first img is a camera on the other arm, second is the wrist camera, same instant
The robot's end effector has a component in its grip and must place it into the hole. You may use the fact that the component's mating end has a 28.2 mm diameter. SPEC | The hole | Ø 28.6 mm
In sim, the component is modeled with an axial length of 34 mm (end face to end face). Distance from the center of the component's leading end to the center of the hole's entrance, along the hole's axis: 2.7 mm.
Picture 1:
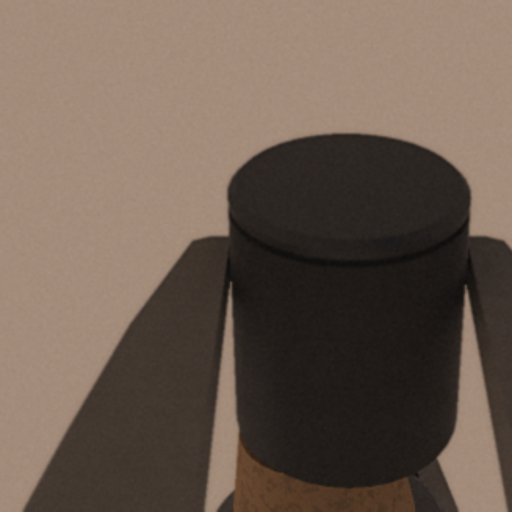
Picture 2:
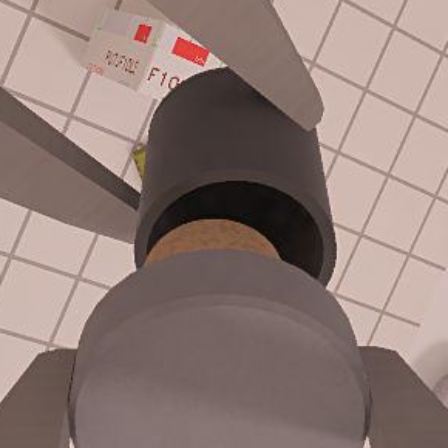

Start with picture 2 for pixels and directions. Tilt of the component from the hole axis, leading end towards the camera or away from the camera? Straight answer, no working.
away
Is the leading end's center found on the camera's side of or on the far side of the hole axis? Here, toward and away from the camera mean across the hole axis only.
far side
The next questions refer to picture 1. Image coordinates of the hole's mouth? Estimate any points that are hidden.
[346, 405]
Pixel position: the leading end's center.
[314, 421]
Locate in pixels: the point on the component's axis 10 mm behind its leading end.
[320, 475]
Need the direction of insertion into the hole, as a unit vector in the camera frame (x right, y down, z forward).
[0.00, -0.93, -0.38]
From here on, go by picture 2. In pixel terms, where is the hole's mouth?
[235, 255]
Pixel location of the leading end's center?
[213, 280]
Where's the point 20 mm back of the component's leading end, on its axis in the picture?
[216, 357]
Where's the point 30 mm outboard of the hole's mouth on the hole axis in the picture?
[238, 387]
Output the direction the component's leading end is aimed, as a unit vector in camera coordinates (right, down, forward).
[-0.01, -0.46, 0.89]
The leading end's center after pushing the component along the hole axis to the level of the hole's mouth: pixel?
[213, 270]
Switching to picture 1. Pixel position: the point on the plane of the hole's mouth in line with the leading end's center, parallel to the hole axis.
[314, 407]
